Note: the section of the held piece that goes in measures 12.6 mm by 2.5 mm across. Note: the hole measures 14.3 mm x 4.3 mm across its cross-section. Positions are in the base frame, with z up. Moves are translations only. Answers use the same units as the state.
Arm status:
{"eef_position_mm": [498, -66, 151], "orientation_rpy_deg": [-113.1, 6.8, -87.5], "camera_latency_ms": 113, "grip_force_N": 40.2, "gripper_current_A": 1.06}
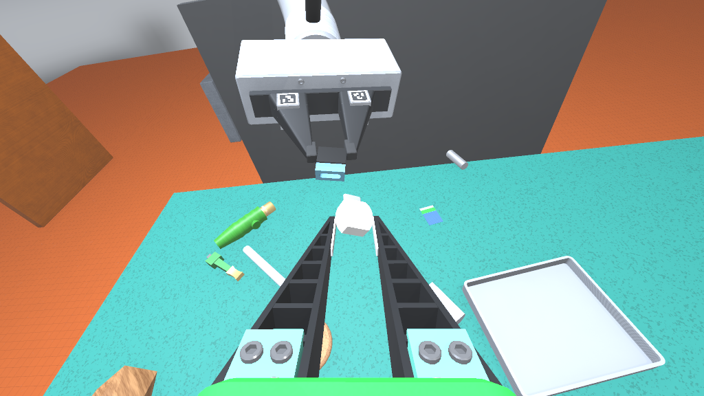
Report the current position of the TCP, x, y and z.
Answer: [498, -66, 151]

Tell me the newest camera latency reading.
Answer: 113 ms

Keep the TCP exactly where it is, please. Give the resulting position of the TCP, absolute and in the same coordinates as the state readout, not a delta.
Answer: [498, -66, 151]
